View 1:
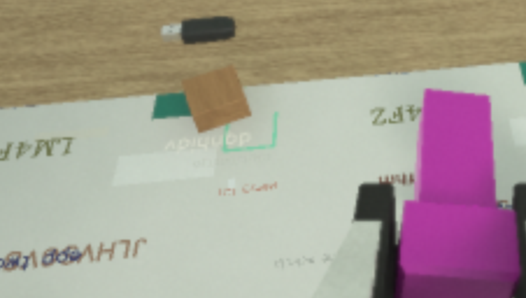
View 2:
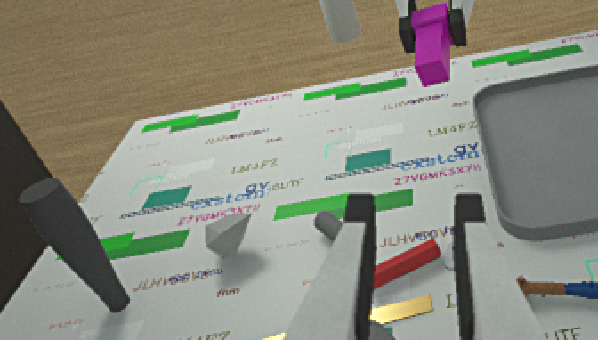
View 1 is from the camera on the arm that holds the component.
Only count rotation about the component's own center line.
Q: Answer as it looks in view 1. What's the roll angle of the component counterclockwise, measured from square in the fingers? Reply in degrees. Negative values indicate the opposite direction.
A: -7.9
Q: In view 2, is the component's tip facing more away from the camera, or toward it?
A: toward
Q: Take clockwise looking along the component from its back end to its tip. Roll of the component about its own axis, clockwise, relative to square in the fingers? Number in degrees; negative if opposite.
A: 7.9
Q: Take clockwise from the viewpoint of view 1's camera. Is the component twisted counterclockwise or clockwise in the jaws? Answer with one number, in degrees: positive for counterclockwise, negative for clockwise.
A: -7.9
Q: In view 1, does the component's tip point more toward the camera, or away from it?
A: away
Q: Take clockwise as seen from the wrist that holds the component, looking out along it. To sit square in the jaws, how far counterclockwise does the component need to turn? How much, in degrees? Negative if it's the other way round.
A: 7.9
